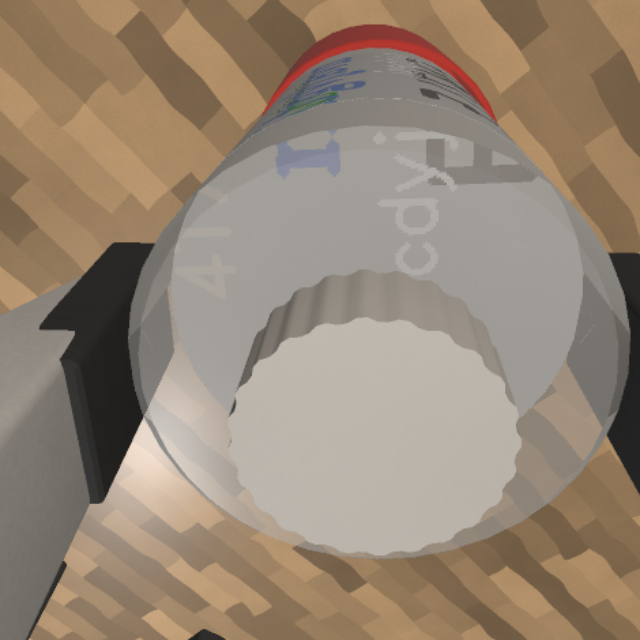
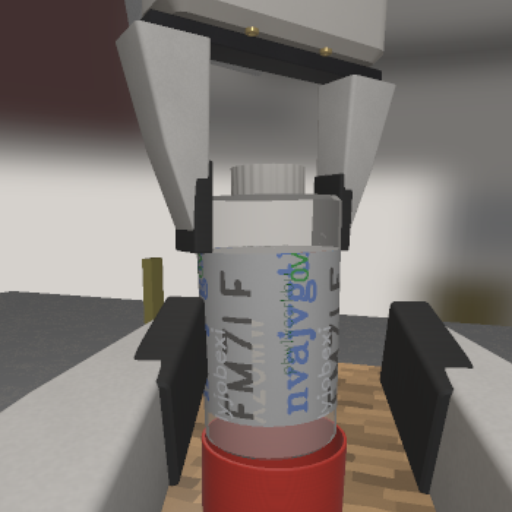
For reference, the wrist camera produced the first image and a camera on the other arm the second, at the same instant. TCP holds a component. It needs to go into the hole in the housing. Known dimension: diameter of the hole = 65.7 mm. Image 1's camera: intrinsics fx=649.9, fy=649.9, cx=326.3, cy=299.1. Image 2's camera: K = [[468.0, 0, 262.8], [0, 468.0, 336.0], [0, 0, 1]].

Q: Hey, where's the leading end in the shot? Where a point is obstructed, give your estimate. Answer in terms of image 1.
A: [373, 169]

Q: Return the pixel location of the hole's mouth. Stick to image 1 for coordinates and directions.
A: [375, 174]

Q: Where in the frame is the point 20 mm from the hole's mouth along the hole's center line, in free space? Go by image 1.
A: [378, 196]

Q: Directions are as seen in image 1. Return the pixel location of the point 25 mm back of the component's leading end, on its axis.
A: [372, 195]

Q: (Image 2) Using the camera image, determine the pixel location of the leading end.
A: [270, 430]

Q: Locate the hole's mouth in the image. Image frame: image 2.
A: [274, 433]

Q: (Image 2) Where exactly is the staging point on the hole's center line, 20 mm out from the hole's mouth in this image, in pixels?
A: [275, 394]

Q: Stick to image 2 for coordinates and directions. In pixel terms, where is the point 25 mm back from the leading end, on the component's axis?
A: [270, 380]

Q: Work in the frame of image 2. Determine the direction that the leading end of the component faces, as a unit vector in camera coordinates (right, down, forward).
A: [0.01, 0.97, 0.24]

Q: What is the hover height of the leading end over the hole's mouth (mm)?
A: 1

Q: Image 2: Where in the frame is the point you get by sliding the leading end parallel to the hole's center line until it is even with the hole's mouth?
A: [270, 432]

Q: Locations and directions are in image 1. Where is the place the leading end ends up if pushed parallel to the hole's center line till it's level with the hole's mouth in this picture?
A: [372, 168]

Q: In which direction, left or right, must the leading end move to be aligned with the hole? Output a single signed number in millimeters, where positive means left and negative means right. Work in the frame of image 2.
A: -2

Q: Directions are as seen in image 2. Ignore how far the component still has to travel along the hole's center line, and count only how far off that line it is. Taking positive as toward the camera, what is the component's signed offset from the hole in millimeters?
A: -1 mm

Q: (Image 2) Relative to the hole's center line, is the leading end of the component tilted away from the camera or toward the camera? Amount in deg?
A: 0°

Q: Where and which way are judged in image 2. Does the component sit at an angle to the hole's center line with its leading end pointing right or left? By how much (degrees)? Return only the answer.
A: 2° right

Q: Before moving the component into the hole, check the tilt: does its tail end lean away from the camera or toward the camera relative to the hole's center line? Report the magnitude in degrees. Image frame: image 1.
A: 1° toward
